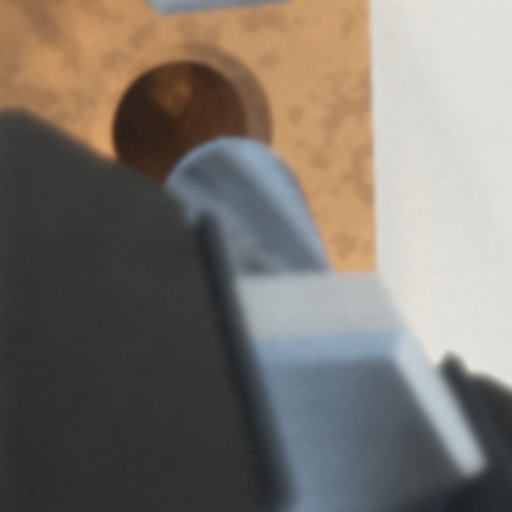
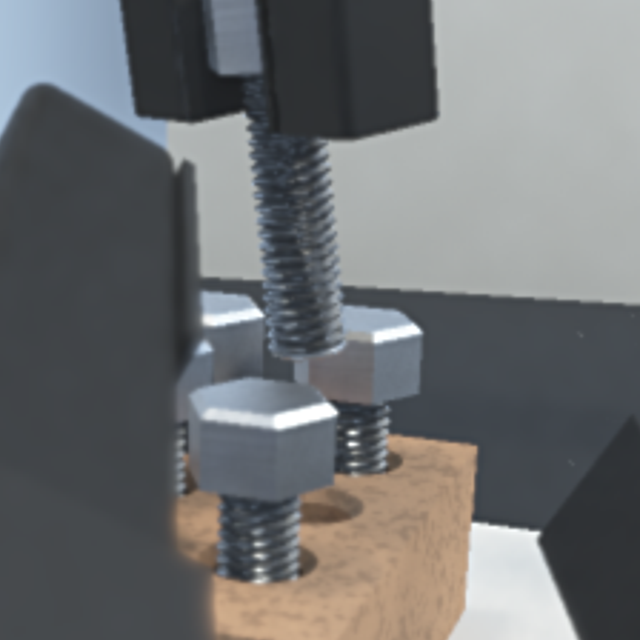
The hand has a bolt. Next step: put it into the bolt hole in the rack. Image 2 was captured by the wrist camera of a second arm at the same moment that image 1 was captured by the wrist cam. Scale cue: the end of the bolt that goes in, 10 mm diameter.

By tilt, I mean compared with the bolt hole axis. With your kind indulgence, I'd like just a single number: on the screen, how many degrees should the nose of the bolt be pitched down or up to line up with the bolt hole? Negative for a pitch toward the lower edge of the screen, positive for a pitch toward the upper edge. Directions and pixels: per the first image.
-5.0°
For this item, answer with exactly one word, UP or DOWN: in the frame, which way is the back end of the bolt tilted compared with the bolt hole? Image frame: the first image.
DOWN
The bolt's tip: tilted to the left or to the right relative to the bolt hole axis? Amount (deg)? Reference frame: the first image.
5.9 degrees right
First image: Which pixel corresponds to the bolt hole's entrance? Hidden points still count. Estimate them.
x=183, y=135
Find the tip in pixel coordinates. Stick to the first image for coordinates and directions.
x=230, y=205
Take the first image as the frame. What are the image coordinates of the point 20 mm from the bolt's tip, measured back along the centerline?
x=262, y=308
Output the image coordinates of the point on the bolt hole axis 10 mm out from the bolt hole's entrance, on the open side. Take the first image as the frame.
x=208, y=162
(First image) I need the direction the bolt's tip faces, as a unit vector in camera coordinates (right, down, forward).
[-0.03, -0.46, 0.89]
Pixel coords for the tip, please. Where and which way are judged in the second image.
x=308, y=349
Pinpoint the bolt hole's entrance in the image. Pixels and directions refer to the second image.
x=309, y=505
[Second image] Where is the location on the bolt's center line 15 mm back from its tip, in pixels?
x=297, y=232
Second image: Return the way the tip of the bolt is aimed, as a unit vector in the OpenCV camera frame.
[0.12, 0.92, 0.37]
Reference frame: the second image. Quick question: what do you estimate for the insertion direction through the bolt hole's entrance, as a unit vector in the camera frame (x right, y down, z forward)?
[-0.02, 0.94, 0.34]
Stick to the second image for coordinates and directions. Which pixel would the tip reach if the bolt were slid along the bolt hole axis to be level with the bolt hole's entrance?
x=303, y=505
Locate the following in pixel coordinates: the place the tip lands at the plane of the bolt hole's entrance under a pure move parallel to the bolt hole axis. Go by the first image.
x=175, y=142
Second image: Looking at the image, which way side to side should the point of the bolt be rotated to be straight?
Left
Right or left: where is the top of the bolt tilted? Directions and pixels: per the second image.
left
